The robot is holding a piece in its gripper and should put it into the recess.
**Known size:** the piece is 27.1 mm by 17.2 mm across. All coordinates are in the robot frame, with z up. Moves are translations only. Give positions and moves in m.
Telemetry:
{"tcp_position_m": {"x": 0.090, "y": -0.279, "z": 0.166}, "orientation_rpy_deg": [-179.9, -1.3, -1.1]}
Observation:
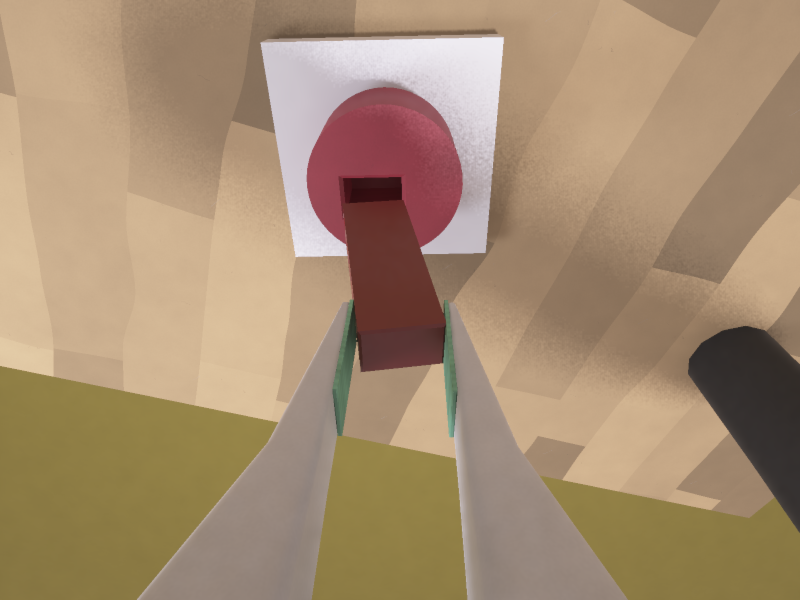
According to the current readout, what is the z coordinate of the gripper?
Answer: 0.166
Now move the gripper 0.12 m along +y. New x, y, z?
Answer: {"x": 0.090, "y": -0.159, "z": 0.166}
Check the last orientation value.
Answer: [-179.9, -1.3, -1.1]
